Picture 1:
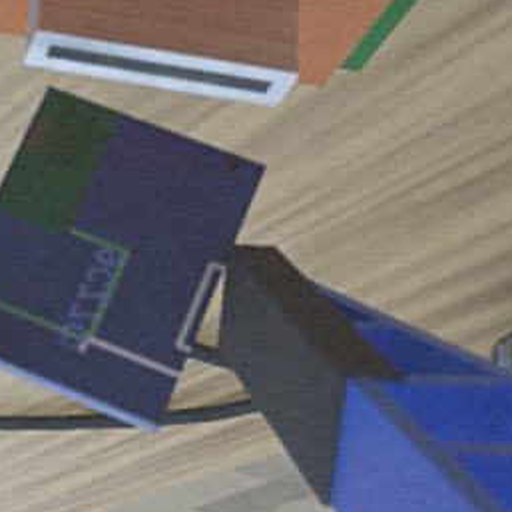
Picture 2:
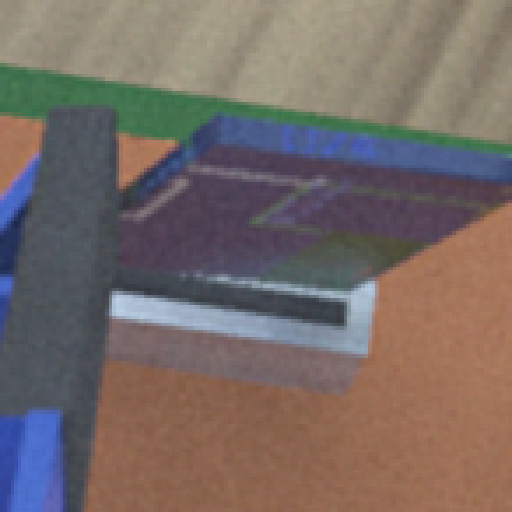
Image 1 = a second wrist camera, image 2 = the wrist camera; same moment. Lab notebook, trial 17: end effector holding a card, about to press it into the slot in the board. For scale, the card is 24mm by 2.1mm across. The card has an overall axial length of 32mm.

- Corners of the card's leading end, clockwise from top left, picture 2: (64,233), (346,268), (346,294), (63,260)
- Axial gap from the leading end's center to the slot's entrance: 7.5 mm
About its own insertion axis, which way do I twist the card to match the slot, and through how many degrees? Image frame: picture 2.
Clockwise, through 8 degrees.
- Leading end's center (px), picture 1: (154,129)
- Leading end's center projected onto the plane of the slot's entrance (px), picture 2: (202,291)
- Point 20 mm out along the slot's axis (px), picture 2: (216,215)
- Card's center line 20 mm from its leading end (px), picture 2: (310,197)
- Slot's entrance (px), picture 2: (201,291)
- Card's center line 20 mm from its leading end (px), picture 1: (85,282)
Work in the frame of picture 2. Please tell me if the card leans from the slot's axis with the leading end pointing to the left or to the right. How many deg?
18 deg left
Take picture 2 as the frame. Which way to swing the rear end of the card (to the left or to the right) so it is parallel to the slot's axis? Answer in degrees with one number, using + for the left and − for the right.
+18
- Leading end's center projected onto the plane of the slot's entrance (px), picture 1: (157,69)
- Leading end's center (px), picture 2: (208,264)
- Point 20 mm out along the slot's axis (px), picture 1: (150,234)
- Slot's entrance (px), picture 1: (159,69)
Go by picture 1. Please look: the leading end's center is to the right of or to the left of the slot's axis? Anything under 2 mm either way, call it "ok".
ok
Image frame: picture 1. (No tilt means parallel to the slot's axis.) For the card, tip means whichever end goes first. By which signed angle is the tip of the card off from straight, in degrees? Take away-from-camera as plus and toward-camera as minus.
+5°
